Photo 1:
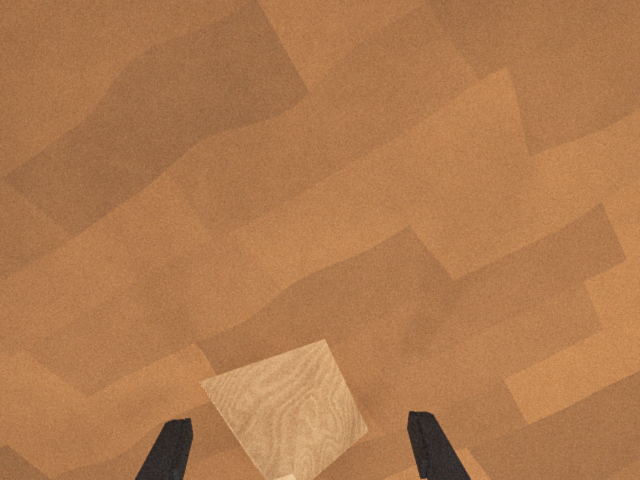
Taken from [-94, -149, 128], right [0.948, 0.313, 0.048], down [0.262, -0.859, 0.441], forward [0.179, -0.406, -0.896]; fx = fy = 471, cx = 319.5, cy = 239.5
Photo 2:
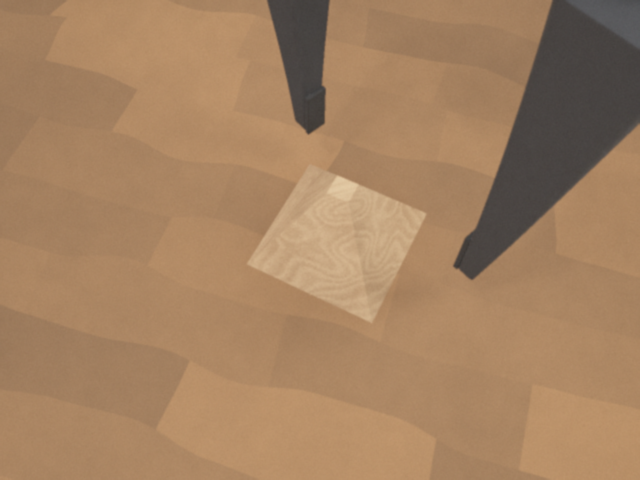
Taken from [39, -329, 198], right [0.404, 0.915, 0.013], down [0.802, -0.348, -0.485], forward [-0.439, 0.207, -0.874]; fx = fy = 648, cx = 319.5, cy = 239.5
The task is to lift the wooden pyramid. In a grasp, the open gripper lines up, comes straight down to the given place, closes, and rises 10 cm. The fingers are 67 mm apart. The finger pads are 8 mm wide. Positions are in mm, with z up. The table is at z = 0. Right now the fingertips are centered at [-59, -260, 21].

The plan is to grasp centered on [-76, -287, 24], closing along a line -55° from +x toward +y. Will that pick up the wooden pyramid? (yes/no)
no
